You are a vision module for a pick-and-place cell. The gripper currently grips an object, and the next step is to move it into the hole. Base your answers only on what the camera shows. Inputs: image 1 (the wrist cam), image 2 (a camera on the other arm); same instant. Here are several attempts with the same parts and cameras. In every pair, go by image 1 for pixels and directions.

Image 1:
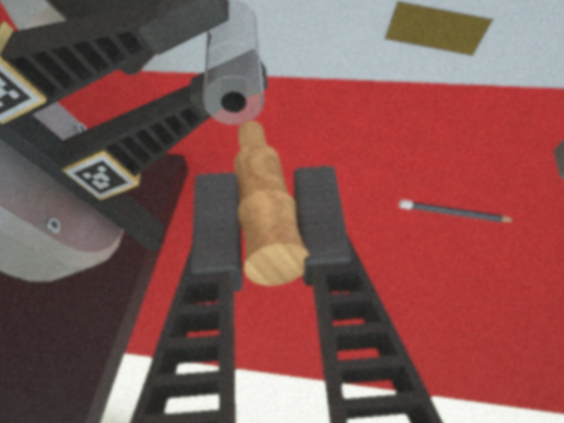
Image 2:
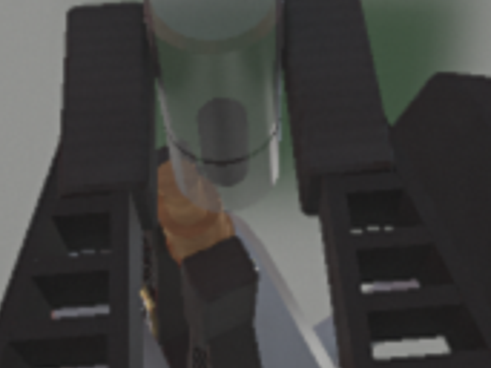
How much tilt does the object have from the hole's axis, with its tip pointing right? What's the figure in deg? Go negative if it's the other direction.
-5
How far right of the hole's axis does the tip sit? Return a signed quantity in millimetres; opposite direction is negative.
3.6
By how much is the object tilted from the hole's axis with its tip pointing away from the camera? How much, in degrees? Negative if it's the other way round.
7
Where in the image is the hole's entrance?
(233, 102)

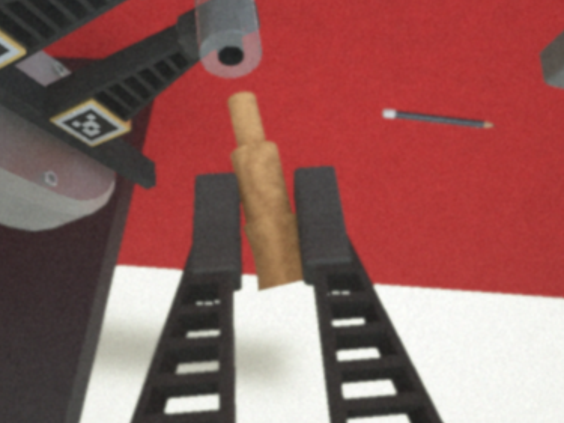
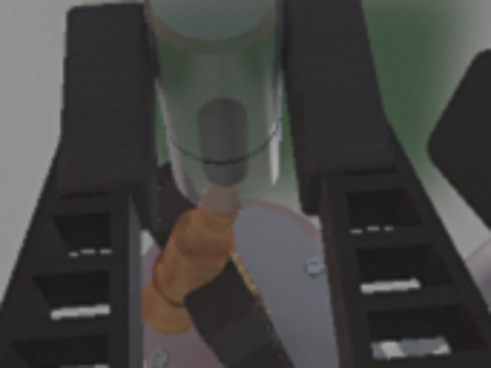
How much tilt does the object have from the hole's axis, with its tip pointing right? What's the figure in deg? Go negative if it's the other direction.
-6
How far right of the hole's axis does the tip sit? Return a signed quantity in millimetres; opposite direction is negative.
1.1
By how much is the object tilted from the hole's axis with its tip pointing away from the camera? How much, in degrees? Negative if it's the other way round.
-15
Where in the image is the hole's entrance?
(230, 56)

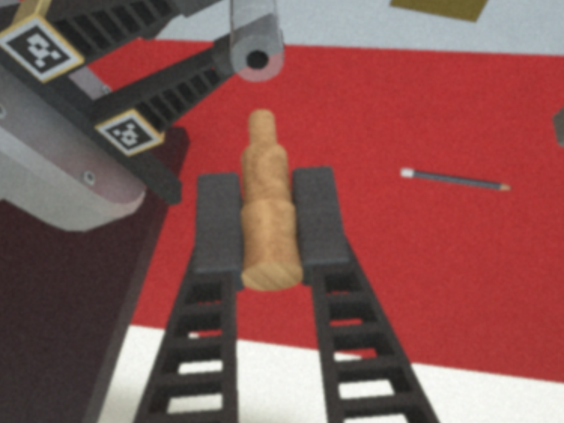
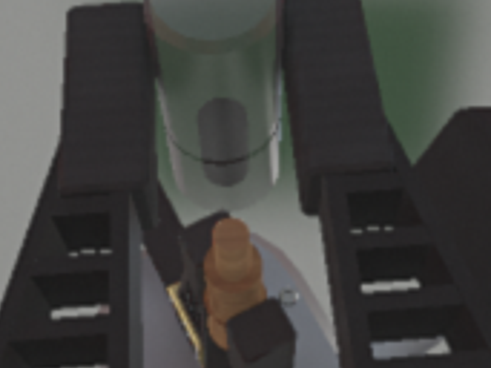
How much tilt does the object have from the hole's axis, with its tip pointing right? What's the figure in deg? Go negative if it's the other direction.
0
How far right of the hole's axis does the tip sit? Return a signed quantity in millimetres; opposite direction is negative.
0.0
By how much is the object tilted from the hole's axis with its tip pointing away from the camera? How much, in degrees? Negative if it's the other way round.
0
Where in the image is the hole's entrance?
(257, 60)

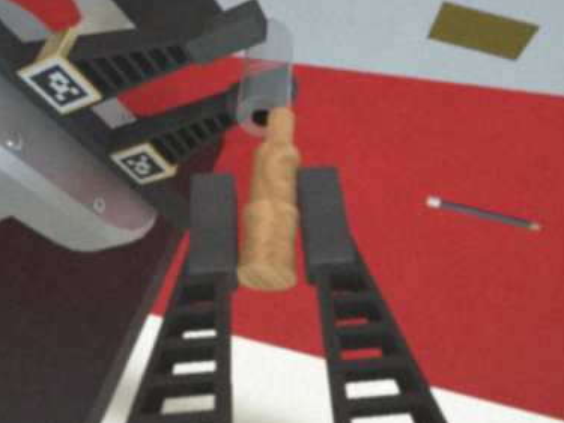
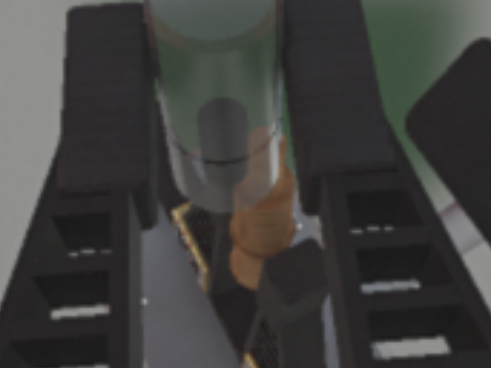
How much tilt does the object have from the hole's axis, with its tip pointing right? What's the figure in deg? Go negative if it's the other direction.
2
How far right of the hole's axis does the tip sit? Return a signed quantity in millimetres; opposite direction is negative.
4.5
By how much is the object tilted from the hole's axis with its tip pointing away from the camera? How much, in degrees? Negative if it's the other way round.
-2
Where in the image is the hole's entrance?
(262, 118)

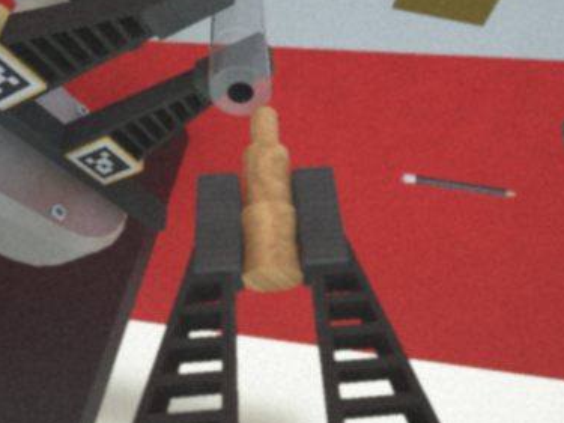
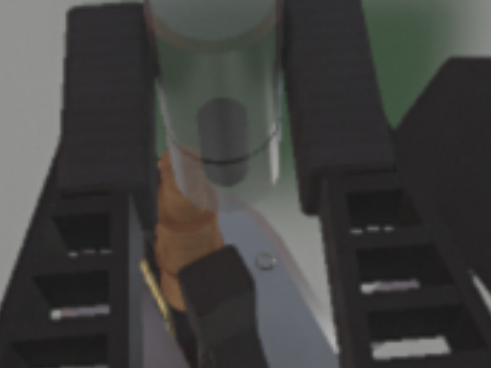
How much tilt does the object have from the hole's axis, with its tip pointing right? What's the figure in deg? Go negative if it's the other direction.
1
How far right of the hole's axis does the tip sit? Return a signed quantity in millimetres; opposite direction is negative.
5.0
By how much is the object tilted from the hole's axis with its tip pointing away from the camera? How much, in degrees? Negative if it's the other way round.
-2
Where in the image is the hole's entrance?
(240, 93)

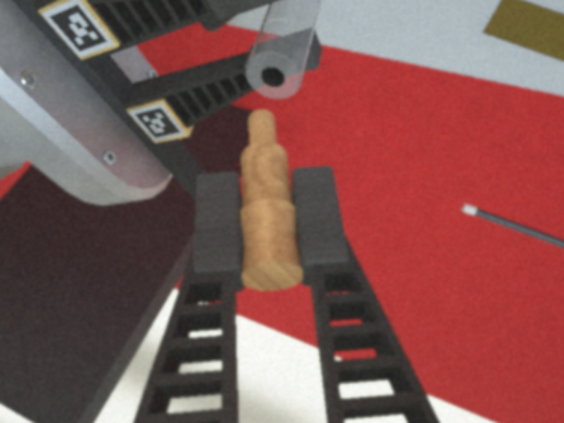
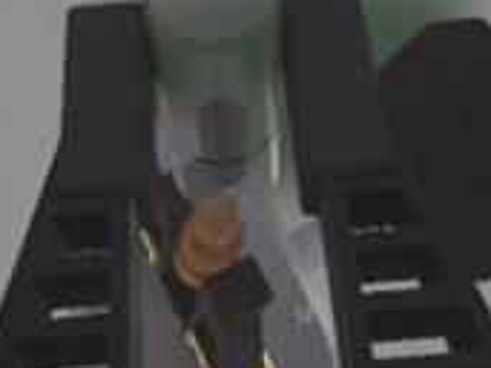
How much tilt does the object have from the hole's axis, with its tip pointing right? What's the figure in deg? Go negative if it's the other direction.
-15
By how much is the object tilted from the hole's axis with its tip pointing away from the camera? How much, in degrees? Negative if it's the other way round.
5
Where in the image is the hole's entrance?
(272, 77)
